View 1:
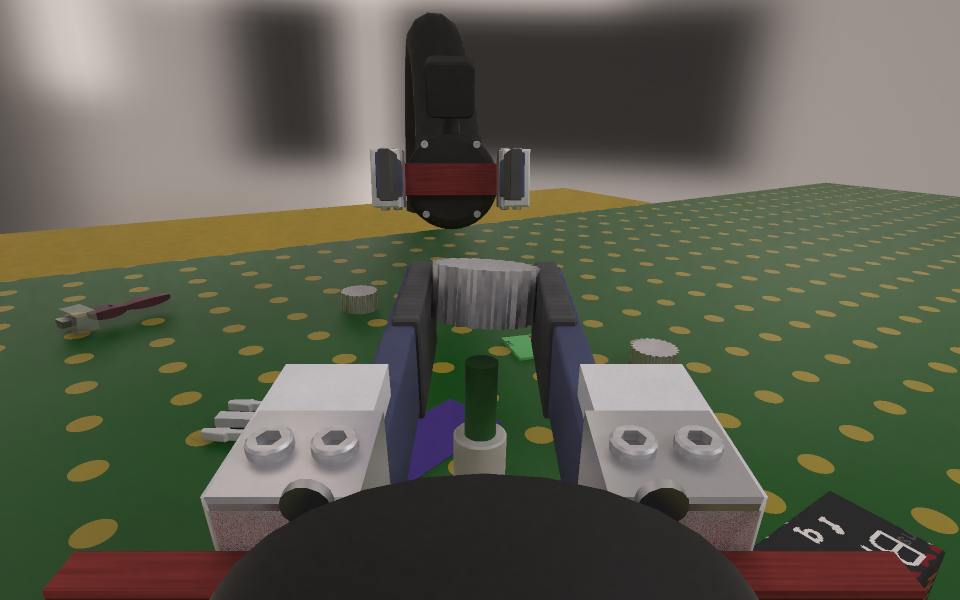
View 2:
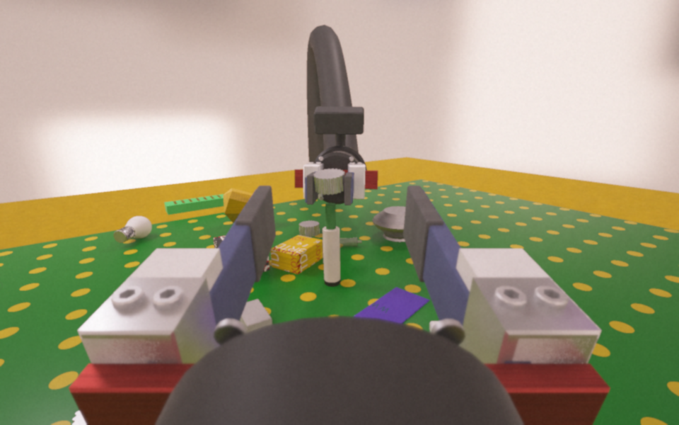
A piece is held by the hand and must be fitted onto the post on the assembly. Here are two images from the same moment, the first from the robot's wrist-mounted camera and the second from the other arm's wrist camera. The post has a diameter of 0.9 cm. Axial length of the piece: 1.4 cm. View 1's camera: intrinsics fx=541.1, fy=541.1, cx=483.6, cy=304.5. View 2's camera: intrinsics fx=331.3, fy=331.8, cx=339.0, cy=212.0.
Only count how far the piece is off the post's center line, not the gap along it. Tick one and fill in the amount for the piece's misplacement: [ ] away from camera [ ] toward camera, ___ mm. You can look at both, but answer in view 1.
Toward camera, 2 mm
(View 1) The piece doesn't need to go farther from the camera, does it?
Yes, it does.
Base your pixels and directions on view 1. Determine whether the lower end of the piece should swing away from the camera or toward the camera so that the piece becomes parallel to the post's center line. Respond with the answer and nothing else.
Away
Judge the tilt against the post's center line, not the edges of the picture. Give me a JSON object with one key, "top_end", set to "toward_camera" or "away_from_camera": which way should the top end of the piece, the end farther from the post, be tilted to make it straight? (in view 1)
{"top_end": "toward_camera"}
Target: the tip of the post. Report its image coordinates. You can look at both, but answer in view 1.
[481, 361]
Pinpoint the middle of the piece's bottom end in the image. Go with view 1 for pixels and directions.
[482, 317]
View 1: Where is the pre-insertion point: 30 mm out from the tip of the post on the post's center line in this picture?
[484, 253]
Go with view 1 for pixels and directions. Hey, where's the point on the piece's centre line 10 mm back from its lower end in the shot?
[485, 279]
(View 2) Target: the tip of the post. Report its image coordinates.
[330, 204]
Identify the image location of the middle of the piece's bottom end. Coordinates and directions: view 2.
[330, 188]
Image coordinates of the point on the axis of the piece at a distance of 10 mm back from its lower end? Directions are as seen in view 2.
[329, 177]
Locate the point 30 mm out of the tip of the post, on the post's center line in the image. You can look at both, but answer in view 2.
[329, 170]
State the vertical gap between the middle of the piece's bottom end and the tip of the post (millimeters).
14 mm
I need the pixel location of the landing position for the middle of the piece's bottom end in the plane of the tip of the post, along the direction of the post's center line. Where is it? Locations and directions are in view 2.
[330, 203]
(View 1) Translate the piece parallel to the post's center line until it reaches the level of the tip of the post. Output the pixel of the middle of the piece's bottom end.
[481, 365]
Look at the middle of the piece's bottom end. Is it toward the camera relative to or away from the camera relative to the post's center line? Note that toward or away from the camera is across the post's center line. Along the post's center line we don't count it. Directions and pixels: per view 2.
Away
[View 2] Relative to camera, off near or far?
Far
